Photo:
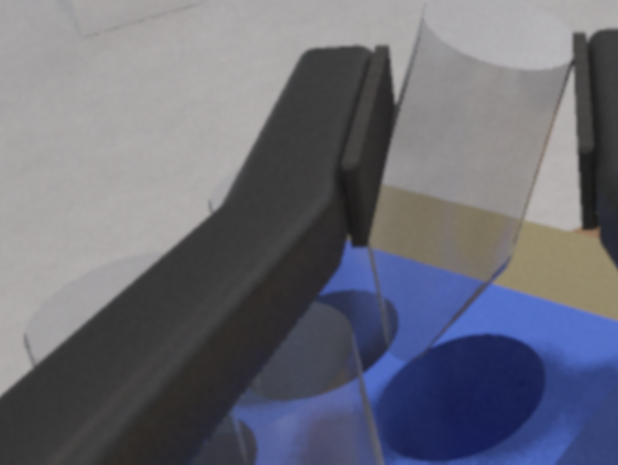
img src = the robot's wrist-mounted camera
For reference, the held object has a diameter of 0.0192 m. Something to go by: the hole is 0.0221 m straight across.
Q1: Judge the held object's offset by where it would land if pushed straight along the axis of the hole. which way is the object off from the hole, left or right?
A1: left
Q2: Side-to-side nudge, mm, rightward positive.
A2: 5.6 mm
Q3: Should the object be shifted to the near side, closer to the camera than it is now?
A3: Yes
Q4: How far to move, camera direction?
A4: 2.7 mm toward the camera.
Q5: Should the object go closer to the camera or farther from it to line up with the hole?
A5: Closer
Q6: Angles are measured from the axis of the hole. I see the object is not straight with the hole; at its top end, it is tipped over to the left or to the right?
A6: It is tipped to the right.
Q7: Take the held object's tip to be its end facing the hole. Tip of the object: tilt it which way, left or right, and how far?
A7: 24° to the right
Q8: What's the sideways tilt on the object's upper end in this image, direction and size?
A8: Right, 24°
